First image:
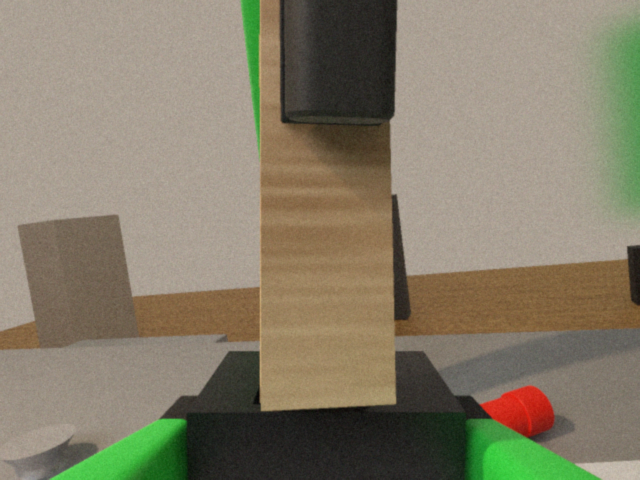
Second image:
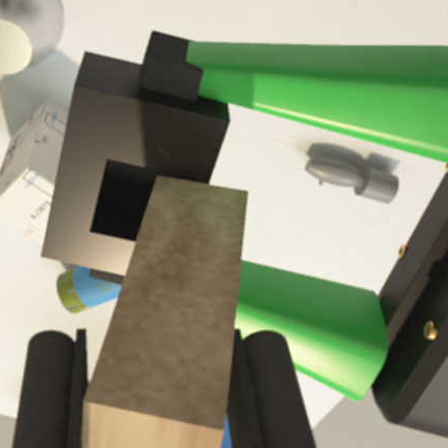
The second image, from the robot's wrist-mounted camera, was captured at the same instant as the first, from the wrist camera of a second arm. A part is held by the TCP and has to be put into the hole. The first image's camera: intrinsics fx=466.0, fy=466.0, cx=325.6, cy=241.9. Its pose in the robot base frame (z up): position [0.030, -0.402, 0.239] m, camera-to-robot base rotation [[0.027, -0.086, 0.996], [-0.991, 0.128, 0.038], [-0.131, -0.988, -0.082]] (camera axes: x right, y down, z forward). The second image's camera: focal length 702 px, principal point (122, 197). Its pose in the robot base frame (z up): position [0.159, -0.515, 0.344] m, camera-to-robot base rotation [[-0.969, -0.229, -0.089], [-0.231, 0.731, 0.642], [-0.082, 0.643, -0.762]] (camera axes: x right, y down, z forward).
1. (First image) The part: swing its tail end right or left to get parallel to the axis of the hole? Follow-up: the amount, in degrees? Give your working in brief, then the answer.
Tip at (320, 391)
50 mm back along its center line: (318, 147)
If it were straight, that would be at (320, 139)
The difference has a component of 1.9 px left
At about 4.96 px/mm, that's 1.9 / 4.96 = 0.4 mm
Its tail end leans asin(0.4 / 50) = 0° that way
Answer: 0°
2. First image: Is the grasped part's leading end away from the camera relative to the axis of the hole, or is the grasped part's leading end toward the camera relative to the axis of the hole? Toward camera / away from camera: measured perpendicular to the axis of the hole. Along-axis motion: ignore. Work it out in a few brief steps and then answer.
The first image: tip at (320, 391), hole at (313, 382)
The second image: tip at (196, 220), hole at (141, 206)
Let g be the gap along the axis, d the offset away from the first image's camera, and s the offset to the right in the first image
s ≈ 1.6 mm
In the first image it looks -1.6 mm out along the axis: 0.94 g + 0.35 d = -1.6
In the second image it looks 15.3 mm across the axis (right is positive): -0.99 d + 0.14 s = 15.3
Solving: g = 4.0 mm, d = -15.2 mm
Answer: Toward
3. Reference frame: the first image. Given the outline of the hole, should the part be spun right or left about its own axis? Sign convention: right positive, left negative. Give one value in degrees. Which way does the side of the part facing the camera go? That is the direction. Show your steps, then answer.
Across its tip, its midline runs from (260, 393) to (378, 388)
Matched to the hole, that would run from (261, 391) to (380, 390)
So it's rolled about 8° right
Answer: -8
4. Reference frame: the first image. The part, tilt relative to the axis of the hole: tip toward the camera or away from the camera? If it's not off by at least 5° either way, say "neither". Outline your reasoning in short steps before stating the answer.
If it were straight, the part would be seen about 68° from end-on
It's seen about 76° from end-on
Its tail end leans 76 - 68 = 8° away from the camera, so its tip points toward the camera
Answer: Toward
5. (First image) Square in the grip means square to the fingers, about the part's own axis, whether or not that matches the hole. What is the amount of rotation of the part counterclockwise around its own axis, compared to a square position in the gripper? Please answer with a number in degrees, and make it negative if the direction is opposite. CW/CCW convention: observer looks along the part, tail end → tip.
-4
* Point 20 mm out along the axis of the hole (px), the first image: (313, 298)
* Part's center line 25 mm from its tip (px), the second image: (185, 276)
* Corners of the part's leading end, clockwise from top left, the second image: (157, 175), (248, 190), (234, 263), (149, 248)
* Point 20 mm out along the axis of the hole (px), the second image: (137, 249)
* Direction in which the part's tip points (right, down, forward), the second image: [0.20, -0.51, 0.83]
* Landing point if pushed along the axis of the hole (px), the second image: (196, 212)
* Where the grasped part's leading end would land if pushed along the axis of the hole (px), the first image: (320, 410)
